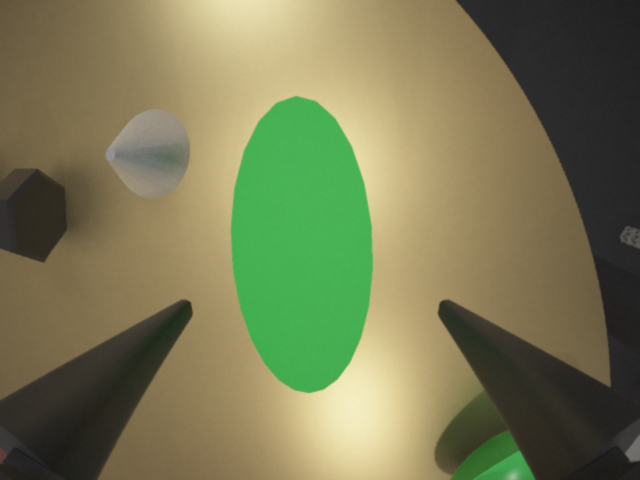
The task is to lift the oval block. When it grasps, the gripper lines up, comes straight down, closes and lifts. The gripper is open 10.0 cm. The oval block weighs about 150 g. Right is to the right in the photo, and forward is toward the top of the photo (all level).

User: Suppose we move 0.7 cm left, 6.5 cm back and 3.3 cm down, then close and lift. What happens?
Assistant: It slips out as the fingers close.
